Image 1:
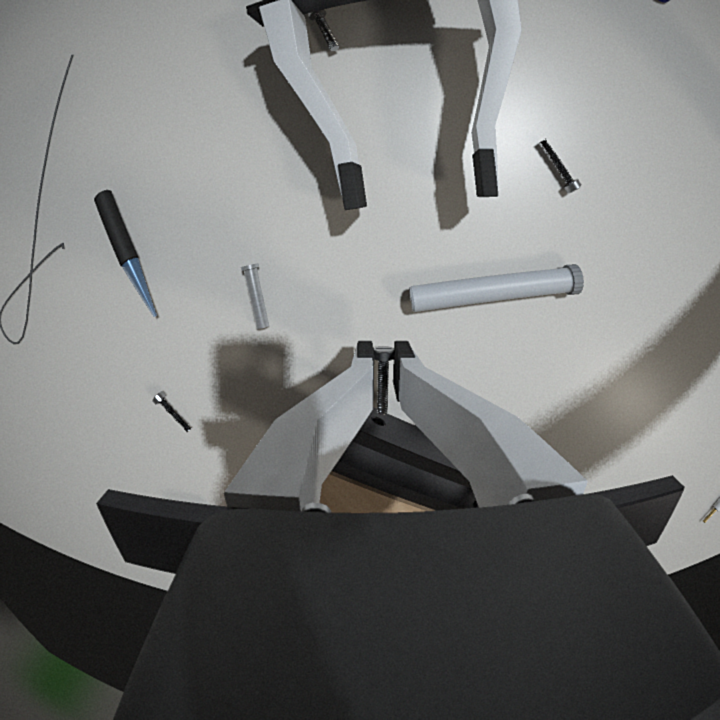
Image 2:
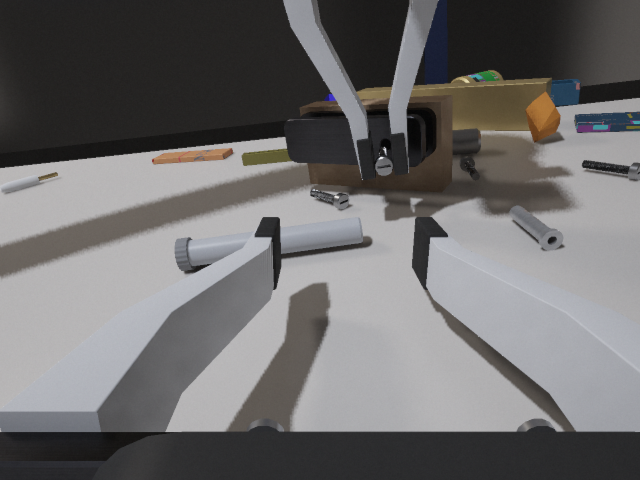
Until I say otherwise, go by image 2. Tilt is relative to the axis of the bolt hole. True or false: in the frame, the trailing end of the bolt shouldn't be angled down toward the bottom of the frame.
False
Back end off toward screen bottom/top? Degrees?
Toward screen top, 3.9°
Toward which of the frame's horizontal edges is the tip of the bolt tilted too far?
Toward the bottom edge
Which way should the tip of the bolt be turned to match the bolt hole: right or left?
Right
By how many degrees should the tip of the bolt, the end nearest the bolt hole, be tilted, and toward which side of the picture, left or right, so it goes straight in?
24.2° to the right
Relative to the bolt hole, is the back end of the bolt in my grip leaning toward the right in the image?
Yes
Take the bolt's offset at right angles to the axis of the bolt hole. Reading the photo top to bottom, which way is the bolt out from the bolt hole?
Toward the bottom
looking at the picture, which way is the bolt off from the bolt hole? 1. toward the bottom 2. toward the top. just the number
1
